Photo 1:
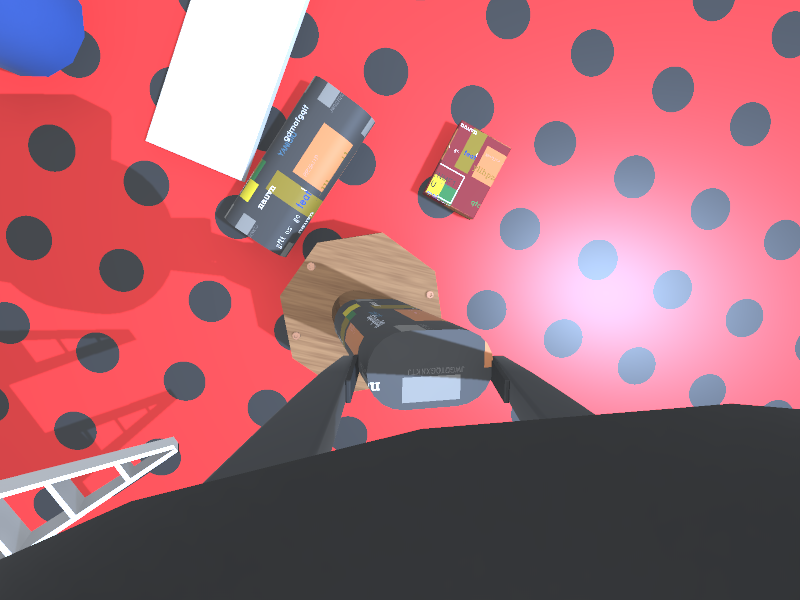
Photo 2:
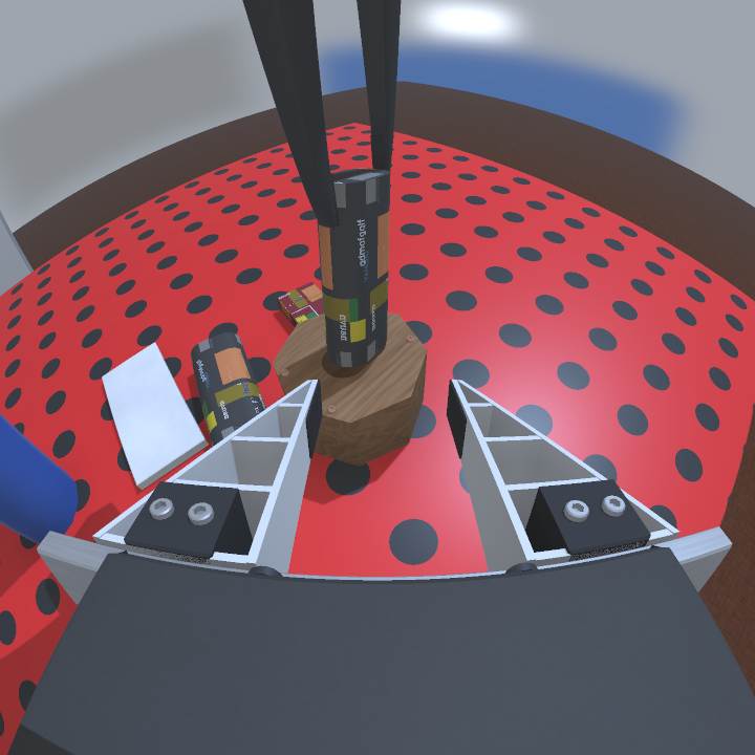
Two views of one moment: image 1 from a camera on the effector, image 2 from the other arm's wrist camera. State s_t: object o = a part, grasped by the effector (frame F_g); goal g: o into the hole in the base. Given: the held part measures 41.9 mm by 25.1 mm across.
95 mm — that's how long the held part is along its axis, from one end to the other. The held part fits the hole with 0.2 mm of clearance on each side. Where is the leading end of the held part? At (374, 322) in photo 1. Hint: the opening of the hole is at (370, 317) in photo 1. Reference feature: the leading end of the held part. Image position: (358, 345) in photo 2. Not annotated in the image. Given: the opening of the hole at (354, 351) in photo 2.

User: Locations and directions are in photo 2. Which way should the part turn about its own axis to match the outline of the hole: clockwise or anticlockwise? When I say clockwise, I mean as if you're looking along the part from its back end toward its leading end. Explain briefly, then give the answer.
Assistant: Across its leading end, its midline runs from (339, 339) to (377, 352)
Matched to the hole, that would run from (342, 337) to (374, 354)
So it's rolled about 12° anticlockwise
Answer: clockwise

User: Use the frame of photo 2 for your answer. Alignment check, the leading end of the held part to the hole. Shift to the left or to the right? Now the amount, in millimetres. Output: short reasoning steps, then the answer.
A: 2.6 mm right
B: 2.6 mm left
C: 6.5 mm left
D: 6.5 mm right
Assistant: Leading end at (358, 345), hole at (354, 351)
Gap along the axis ≈ 4.5 mm
Pushed straight in, it lands at (358, 351)
Its miss has a component of 4.6 px to the right
Scale that way ≈ 1.74 px/mm
Offset = 4.6 / 1.74 = 2.6 mm
Answer: B

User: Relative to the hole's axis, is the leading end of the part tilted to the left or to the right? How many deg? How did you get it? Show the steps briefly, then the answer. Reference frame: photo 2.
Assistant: Leading end at (358, 345)
50 mm back along its center line: (355, 263)
If it were straight, that would be at (349, 274)
The difference has a component of 7.7 px to the right
At about 2.05 px/mm, that's 7.7 / 2.05 = 3.8 mm
Its back end leans asin(3.8 / 50) = 4° that way, so its leading end points to the left
Answer: left, 4°

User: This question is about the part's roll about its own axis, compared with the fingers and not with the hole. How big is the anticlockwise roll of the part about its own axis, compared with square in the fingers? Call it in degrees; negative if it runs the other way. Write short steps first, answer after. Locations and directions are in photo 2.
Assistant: Across its leading end, its midline runs from (339, 339) to (377, 352)
Square in the fingers, that would run from (339, 339) to (377, 351)
So it's rolled about 1° clockwise
Answer: -1

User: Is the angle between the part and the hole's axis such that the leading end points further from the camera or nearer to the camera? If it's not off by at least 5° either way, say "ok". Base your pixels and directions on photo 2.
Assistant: nearer

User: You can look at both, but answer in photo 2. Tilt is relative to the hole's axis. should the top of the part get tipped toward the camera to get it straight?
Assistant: yes

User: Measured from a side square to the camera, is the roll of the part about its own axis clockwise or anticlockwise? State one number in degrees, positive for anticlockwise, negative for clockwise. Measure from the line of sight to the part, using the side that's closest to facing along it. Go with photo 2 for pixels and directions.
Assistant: -32

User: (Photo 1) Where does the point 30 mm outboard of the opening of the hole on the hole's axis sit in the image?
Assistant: (369, 329)

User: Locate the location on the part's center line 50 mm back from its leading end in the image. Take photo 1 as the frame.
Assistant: (397, 341)

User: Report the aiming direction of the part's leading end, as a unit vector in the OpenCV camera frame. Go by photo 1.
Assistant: [-0.25, -0.10, 0.96]

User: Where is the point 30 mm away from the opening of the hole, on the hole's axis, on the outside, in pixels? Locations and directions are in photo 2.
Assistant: (349, 313)

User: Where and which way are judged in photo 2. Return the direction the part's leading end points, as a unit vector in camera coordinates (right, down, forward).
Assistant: [-0.01, 0.77, 0.64]

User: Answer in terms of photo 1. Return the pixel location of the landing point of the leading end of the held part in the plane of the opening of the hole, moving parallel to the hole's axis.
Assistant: (374, 320)

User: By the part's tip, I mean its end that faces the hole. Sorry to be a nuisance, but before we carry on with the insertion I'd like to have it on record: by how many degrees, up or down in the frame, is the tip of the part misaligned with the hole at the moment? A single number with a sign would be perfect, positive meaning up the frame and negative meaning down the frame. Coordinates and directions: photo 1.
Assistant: -3°

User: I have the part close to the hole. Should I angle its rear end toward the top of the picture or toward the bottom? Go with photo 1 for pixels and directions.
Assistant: Bottom
